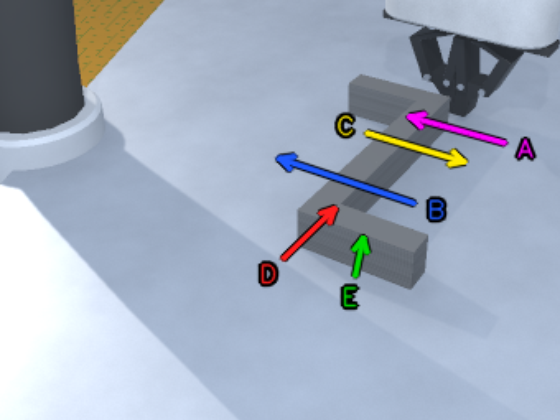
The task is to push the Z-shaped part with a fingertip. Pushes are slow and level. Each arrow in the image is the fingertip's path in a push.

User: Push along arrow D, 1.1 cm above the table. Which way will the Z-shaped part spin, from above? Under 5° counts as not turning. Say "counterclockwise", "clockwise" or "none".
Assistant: none
